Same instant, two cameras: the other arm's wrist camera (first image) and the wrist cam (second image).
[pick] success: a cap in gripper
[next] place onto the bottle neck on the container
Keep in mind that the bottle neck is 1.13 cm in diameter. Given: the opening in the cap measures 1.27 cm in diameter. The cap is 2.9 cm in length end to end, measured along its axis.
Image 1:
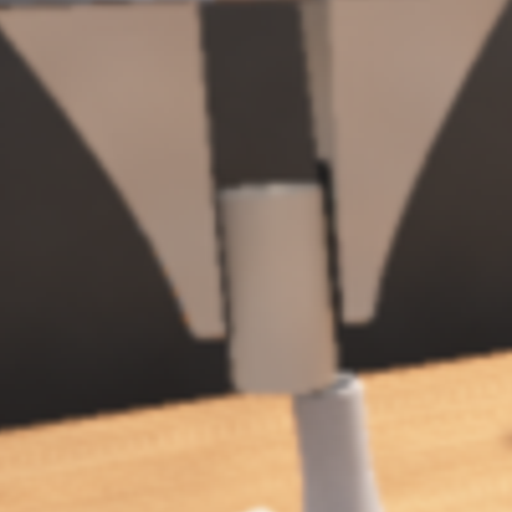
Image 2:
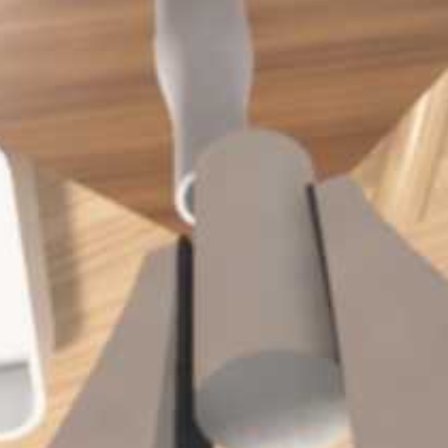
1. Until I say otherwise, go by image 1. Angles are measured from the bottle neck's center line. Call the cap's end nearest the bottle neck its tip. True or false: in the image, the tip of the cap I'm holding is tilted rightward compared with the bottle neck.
False
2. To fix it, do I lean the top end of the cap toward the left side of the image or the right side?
Left side
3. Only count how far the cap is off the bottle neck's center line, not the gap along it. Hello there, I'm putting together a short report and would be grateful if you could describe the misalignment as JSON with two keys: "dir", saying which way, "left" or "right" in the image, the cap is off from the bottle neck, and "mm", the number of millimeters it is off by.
{"dir": "left", "mm": 6.0}
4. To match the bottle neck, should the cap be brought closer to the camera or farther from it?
Farther
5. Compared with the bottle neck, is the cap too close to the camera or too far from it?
Too close
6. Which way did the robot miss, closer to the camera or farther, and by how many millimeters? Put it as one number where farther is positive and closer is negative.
-3.7 mm
